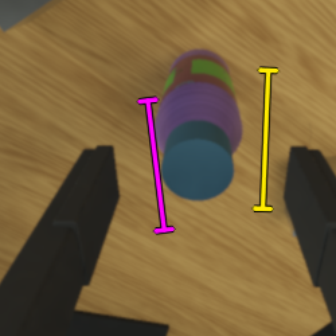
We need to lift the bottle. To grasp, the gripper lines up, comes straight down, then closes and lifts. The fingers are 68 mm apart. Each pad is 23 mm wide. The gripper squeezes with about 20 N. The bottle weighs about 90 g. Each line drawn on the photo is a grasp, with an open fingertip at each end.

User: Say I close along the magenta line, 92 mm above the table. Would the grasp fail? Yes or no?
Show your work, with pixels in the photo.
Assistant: Open fingertips: (147, 100) and (164, 230)
Way in: clear.
The fingers overlap it by 18 mm from their tips.
They only catch its edge, so the first finger pushes it aside.
Answer: Yes
